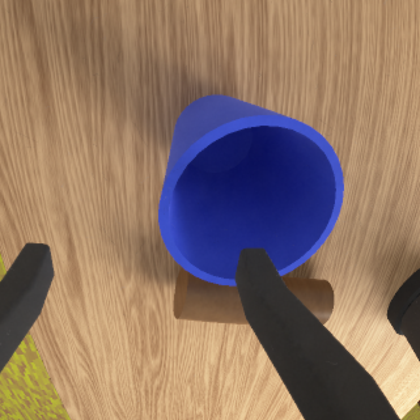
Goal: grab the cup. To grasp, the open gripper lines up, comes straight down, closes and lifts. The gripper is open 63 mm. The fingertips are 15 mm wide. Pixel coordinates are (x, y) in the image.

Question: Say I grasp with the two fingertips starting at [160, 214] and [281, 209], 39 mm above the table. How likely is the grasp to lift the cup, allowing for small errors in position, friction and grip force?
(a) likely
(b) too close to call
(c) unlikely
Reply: c
